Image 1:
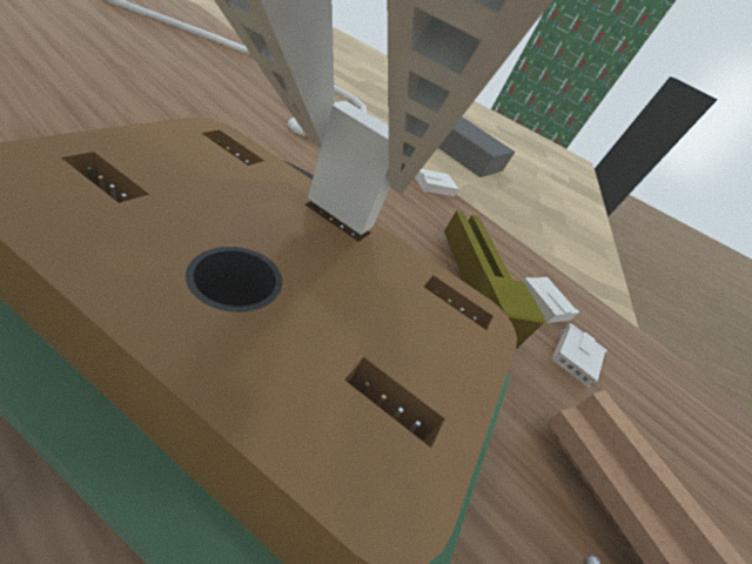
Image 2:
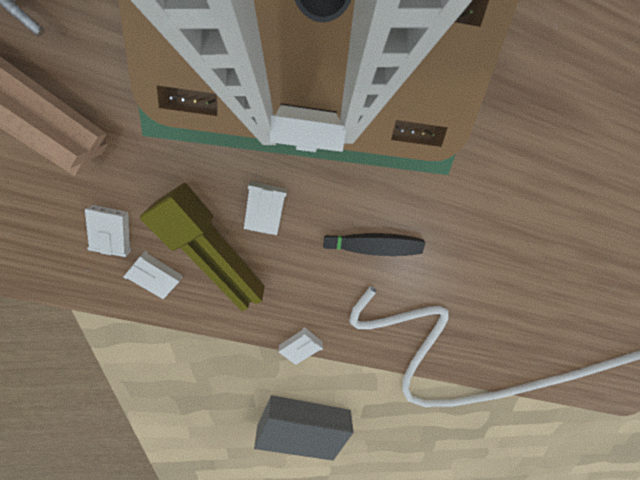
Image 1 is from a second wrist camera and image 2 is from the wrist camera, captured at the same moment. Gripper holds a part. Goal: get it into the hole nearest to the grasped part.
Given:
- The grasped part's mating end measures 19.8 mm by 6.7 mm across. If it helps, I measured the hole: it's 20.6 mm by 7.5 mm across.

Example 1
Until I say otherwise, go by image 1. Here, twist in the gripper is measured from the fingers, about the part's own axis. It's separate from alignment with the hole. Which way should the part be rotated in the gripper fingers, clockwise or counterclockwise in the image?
Counterclockwise
